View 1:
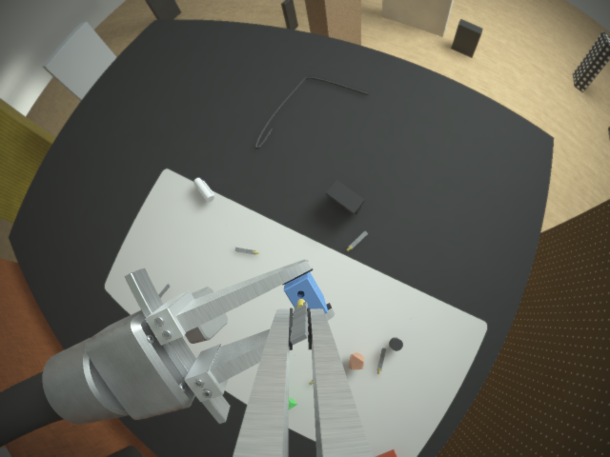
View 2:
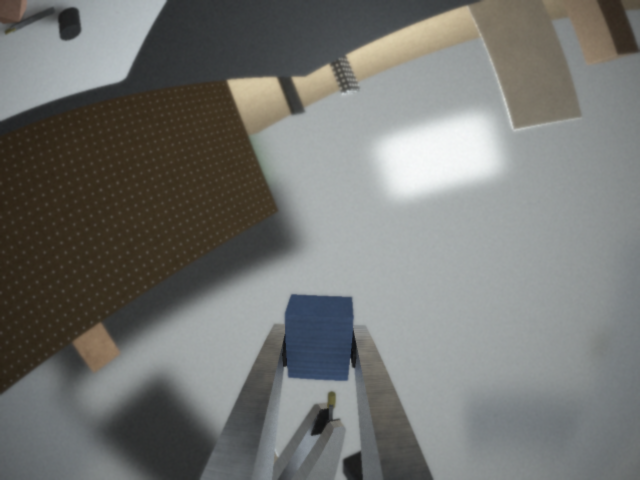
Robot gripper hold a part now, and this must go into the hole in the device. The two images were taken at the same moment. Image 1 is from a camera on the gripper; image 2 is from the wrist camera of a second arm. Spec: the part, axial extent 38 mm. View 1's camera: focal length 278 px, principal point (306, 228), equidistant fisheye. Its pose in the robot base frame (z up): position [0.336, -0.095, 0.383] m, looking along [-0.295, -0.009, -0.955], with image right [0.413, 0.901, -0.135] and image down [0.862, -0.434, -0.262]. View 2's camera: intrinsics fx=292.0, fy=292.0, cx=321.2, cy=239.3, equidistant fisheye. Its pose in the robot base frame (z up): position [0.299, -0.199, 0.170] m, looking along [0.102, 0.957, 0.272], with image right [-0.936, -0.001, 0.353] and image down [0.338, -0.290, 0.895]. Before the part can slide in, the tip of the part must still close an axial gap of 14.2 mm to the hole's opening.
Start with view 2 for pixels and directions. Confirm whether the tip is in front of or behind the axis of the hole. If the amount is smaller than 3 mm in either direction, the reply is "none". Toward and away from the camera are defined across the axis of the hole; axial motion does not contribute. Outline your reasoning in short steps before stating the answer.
View 2: tip at (331, 393), hole at (331, 369)
View 1: tip at (301, 302), hole at (300, 294)
Let g be the gap along the axis, d the offset away from view 2's camera, and s the offset to the right in view 2
s ≈ 0.6 mm
In view 2 it looks 10.3 mm out along the axis: 0.74 g - 0.67 d = 10.3
In view 1 it looks 0.0 mm across the axis (right is positive): 0.88 d - 0.48 s = 0.0
Solving: g = 14.2 mm, d = 0.3 mm
Answer: none
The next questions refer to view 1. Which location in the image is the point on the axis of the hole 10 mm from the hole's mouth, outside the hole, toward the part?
(301, 300)
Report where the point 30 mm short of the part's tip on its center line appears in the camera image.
(299, 330)
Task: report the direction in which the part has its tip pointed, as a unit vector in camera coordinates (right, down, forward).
[0.00, -0.07, 1.00]
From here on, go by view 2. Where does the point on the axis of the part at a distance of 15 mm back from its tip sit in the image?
(331, 416)
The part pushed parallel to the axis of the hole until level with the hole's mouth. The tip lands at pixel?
(333, 369)
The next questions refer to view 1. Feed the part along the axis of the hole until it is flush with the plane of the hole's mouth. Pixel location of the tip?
(301, 293)
